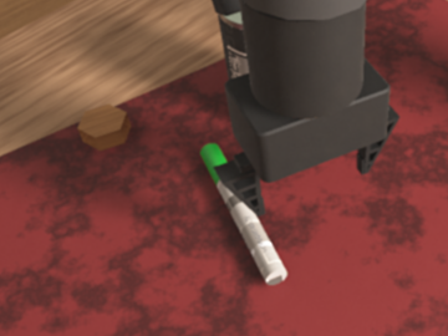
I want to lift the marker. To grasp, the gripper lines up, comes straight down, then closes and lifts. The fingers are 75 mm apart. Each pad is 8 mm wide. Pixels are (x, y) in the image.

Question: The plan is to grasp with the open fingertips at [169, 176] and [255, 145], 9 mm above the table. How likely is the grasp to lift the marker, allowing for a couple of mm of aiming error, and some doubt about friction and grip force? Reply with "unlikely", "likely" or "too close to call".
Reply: too close to call
